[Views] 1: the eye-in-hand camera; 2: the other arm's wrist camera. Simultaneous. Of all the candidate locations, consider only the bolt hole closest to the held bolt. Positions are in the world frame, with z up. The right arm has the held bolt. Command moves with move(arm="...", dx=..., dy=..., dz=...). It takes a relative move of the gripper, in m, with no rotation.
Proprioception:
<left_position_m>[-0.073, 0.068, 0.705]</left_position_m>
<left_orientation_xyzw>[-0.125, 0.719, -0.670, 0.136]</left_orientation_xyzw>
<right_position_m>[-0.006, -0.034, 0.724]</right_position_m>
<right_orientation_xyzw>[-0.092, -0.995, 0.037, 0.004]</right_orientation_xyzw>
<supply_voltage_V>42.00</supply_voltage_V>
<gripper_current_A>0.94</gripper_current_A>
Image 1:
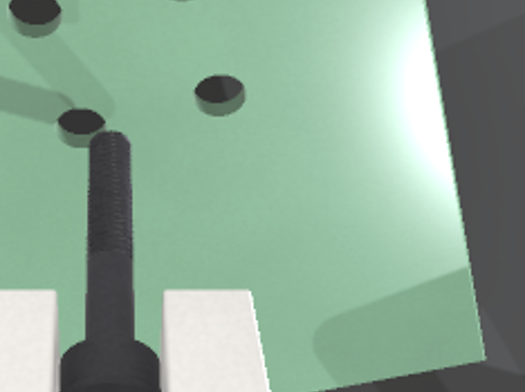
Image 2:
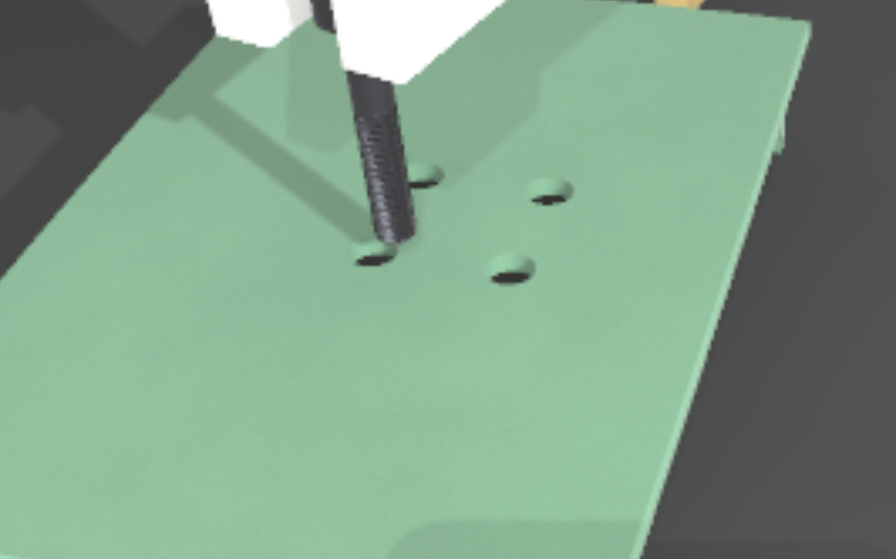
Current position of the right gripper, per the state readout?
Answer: [-0.006, -0.034, 0.724]
